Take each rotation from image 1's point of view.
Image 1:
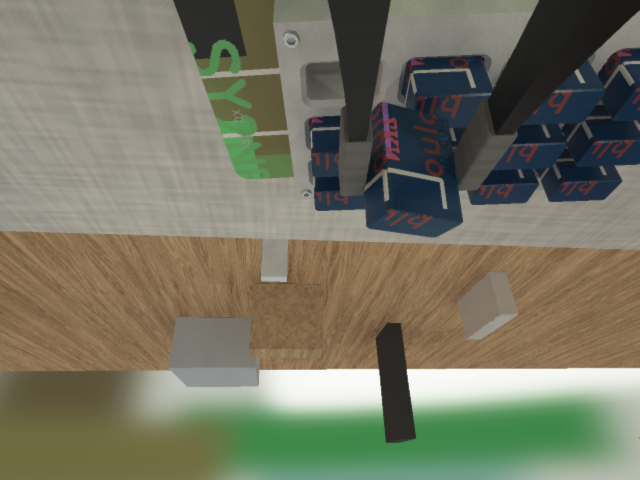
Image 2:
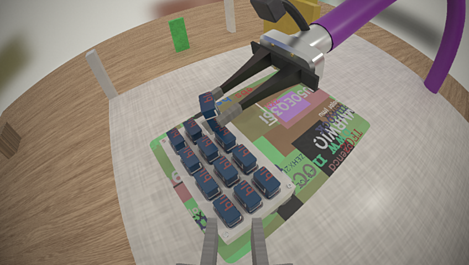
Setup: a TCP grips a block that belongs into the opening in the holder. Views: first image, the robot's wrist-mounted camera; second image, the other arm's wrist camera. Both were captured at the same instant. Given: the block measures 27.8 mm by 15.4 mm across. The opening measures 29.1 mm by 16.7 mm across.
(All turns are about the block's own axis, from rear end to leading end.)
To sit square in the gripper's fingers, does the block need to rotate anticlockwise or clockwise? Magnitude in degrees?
23 degrees anticlockwise

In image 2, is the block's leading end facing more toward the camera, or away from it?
Away
